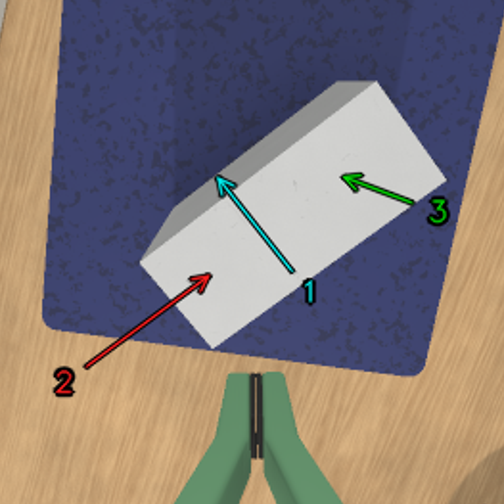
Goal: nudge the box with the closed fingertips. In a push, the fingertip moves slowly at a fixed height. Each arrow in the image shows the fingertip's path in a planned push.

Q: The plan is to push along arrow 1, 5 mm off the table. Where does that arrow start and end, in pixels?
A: From [292, 271] to [218, 178]

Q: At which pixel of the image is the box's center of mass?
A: [283, 196]

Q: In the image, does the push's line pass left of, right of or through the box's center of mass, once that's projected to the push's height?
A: Left of it

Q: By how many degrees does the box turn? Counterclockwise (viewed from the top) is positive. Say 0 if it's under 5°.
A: -46
